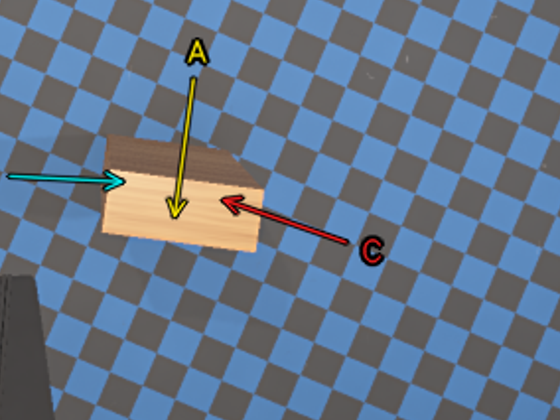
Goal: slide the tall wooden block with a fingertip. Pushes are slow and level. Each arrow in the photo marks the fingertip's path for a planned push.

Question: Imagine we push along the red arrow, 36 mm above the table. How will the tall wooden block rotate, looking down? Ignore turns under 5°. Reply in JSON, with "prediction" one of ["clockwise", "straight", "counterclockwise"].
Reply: {"prediction": "straight"}
